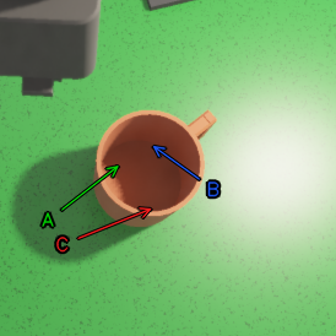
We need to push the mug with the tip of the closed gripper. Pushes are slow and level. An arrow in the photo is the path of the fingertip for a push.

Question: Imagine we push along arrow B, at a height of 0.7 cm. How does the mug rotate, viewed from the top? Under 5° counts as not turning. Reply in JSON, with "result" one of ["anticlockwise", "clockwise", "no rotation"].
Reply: {"result": "anticlockwise"}
